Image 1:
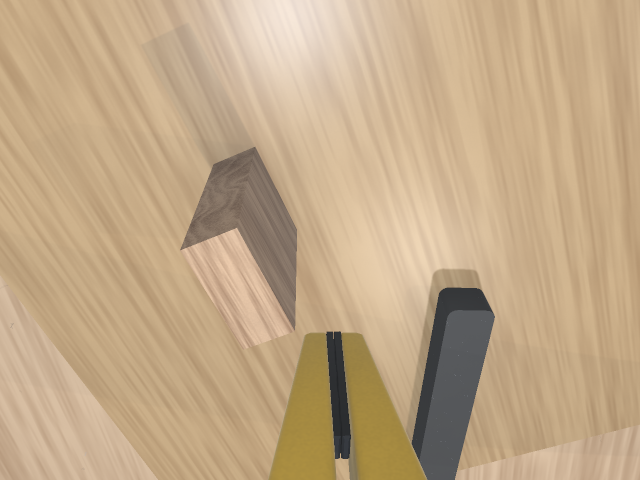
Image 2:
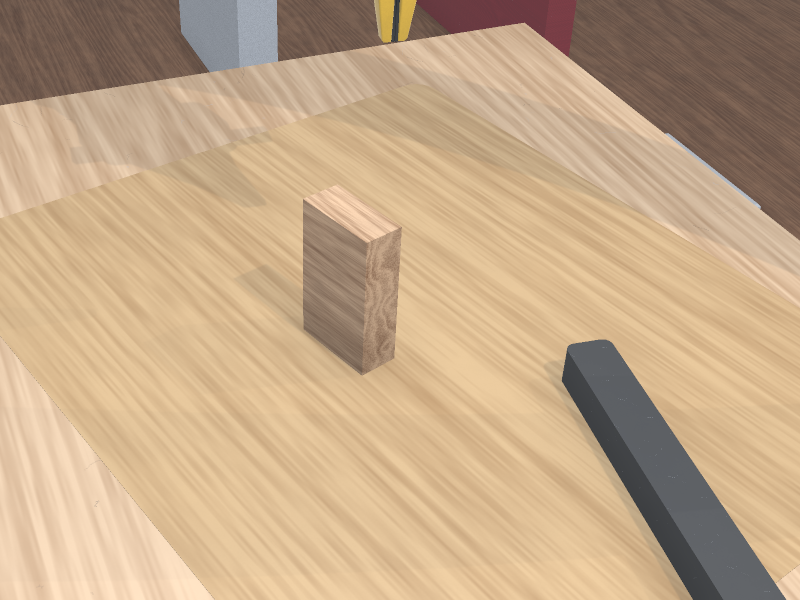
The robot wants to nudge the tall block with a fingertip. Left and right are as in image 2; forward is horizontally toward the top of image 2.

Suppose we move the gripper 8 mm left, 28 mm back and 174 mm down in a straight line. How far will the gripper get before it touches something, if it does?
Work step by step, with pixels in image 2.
Path of the gripper's tip: (392, 39) to (367, 325)
Height above the table: 172 mm to -2 mm
After 130 mm, a finger hits the tall block at (355, 197).
Answer: About 130 mm
